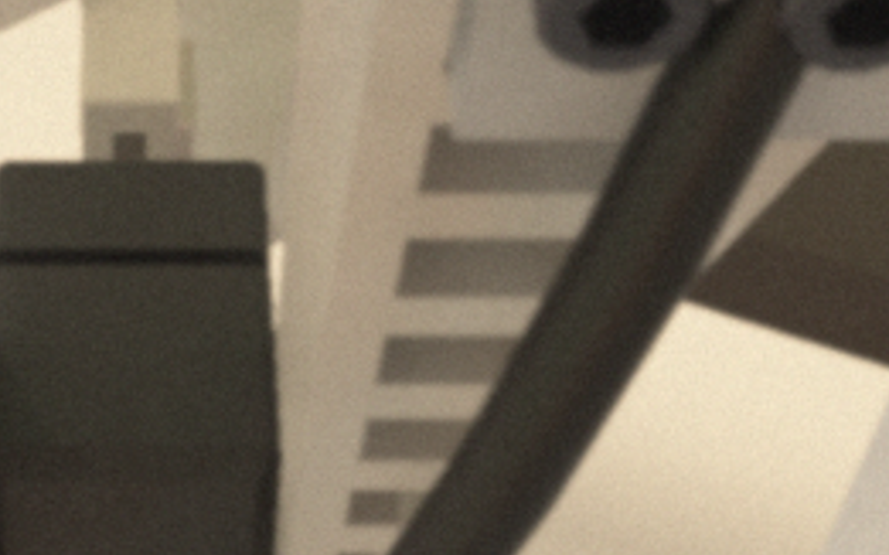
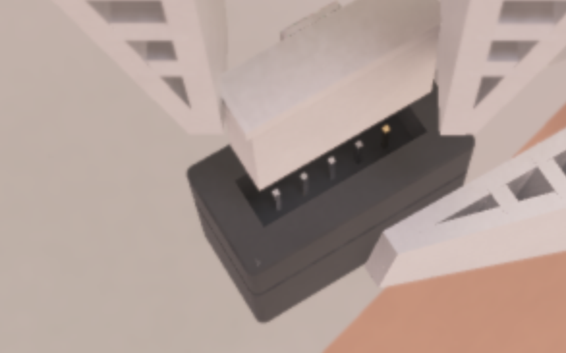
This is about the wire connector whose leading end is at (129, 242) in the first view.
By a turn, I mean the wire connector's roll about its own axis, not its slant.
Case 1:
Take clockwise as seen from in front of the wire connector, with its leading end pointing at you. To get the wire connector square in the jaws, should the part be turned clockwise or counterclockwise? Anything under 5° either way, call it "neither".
Counterclockwise
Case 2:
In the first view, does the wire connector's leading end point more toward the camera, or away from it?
Toward
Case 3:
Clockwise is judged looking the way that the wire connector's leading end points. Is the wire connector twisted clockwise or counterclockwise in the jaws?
Counterclockwise
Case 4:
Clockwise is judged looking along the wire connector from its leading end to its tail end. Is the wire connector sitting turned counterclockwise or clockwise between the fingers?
Clockwise
